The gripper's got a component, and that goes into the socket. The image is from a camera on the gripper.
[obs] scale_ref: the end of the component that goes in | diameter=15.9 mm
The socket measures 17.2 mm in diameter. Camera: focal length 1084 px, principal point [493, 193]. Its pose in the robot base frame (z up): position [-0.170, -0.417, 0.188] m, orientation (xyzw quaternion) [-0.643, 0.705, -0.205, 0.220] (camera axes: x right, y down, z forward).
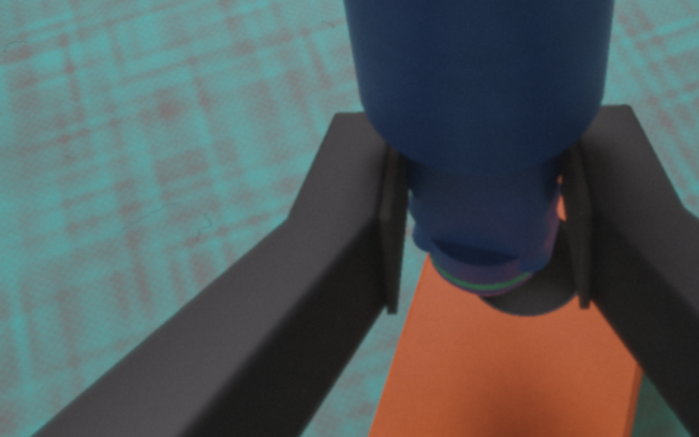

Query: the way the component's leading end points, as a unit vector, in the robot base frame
[0.00, 0.04, -1.00]
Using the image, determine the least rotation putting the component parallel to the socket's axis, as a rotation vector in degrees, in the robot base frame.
[-2, 0, 0]
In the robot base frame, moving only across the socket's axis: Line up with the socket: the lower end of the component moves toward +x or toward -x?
+x
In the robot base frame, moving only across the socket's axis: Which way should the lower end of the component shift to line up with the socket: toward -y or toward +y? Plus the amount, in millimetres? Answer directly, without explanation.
-y, 5.9 mm
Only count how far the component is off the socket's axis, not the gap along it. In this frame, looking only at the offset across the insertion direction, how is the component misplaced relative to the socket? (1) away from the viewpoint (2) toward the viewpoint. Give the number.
2
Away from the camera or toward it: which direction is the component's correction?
Away from the camera.
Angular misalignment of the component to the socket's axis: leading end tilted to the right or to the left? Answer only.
left
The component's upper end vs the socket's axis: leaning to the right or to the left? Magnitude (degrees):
right, 2°
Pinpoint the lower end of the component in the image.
[486, 257]
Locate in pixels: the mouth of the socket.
[527, 261]
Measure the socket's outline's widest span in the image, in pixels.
113 px
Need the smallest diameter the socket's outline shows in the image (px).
97 px
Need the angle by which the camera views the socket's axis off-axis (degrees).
31°
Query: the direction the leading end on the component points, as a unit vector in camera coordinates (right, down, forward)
[0.01, 0.57, 0.82]
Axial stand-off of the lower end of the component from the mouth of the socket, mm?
13.4 mm
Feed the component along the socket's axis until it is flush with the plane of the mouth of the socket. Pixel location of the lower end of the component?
[491, 305]
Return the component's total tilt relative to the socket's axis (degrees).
2°
